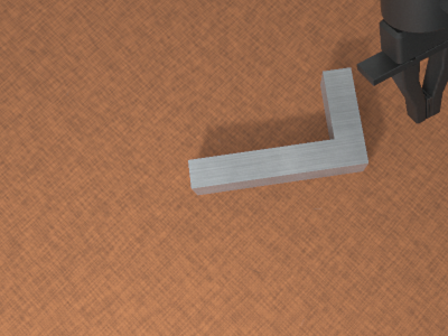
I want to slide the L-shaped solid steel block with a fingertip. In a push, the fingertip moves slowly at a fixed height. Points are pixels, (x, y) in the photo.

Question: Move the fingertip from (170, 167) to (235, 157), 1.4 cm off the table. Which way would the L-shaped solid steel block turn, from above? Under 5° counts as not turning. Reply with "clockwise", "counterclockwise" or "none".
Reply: none
